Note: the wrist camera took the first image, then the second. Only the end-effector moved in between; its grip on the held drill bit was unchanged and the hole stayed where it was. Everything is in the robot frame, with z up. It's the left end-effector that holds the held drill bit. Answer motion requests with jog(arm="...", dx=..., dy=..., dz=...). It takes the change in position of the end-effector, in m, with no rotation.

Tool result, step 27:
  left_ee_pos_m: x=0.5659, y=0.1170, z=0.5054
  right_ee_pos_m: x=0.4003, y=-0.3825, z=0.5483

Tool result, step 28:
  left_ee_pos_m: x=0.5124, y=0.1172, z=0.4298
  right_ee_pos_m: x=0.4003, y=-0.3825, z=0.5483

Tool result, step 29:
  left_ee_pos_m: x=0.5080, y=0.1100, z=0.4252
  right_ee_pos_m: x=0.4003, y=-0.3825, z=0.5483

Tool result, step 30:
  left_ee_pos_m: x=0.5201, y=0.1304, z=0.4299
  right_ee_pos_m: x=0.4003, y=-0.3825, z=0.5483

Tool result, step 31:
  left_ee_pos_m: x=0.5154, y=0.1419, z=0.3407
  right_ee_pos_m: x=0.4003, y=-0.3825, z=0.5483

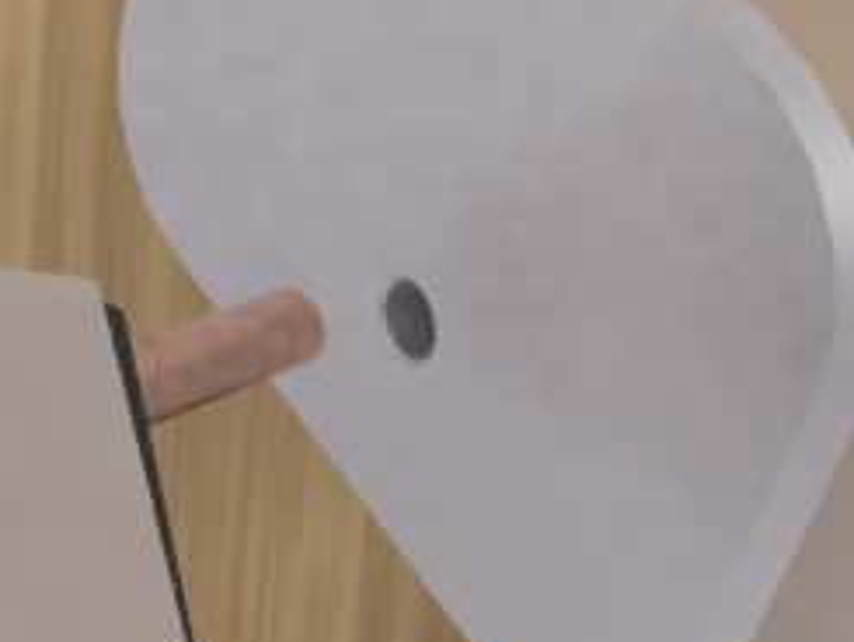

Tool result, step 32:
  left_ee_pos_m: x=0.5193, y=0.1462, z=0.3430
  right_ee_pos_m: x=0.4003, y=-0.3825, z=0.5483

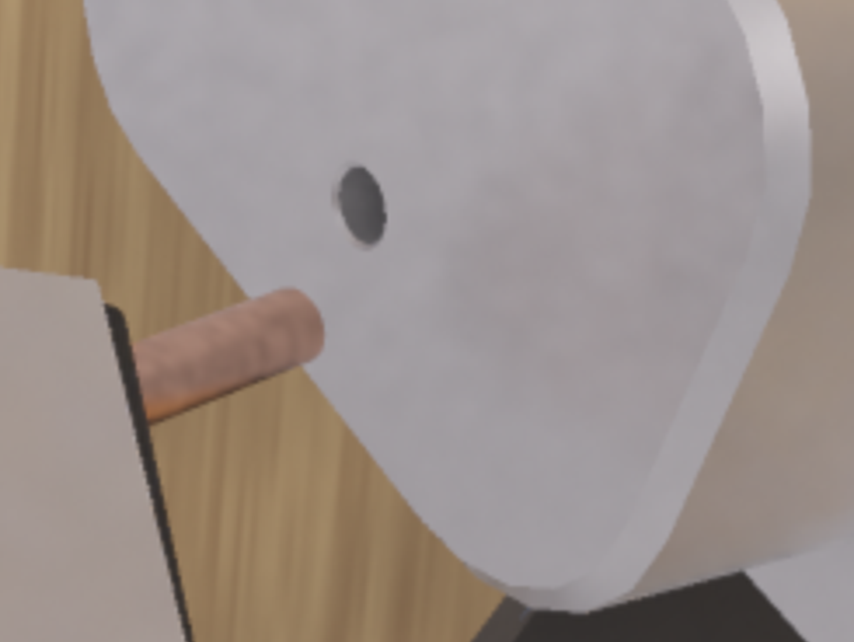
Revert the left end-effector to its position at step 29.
jog(arm="left", dx=-0.0113, dy=-0.0362, dz=0.0822)
